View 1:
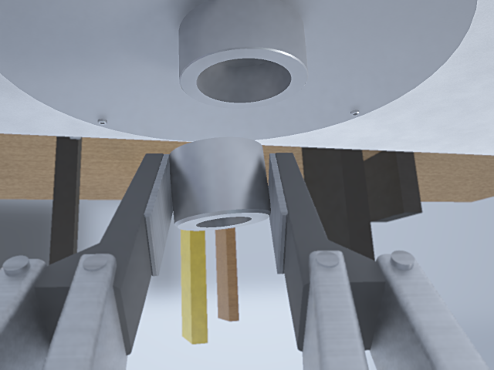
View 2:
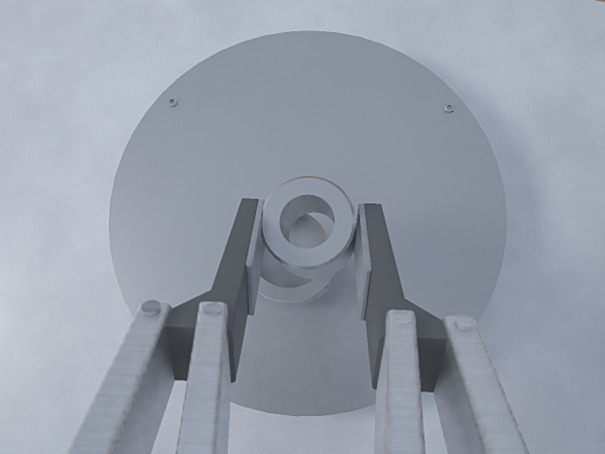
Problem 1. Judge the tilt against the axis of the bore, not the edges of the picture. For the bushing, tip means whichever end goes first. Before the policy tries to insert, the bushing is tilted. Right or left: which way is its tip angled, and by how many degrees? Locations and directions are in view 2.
Right, 4 degrees
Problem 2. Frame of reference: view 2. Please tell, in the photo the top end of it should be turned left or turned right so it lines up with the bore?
right
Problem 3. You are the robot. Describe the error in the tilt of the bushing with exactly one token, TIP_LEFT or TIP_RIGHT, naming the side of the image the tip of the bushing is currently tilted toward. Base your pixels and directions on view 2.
TIP_RIGHT
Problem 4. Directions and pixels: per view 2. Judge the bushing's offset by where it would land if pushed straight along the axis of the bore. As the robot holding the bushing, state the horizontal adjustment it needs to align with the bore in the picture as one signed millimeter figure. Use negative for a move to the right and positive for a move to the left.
+10.4 mm
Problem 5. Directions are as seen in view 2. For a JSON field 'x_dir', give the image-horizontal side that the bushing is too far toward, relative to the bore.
right
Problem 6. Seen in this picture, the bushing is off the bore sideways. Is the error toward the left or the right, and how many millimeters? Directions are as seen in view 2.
Toward the right, 10.4 mm
